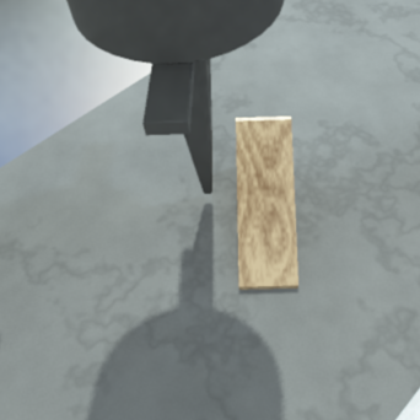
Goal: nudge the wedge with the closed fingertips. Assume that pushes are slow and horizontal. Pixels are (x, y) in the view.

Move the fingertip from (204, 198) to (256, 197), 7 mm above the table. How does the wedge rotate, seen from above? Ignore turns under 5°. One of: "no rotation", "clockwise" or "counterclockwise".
no rotation
